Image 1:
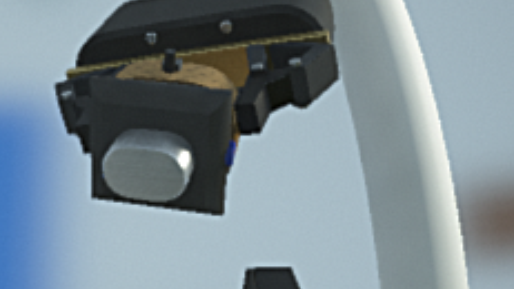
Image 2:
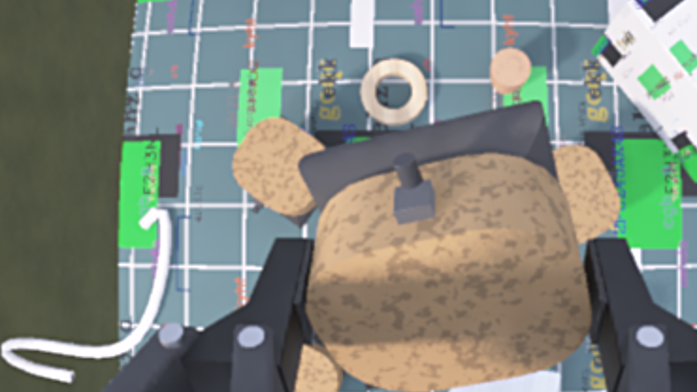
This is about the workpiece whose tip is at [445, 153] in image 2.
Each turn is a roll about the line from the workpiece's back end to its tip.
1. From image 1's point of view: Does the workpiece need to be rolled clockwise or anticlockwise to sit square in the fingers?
anticlockwise
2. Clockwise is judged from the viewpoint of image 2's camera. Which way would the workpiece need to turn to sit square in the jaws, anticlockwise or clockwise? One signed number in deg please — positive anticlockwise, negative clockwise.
-15
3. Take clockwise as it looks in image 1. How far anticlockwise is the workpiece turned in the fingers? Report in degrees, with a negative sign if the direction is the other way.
-15
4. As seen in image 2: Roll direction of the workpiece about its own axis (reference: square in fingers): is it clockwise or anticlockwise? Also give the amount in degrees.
15° anticlockwise
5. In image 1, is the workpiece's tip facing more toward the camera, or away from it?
toward
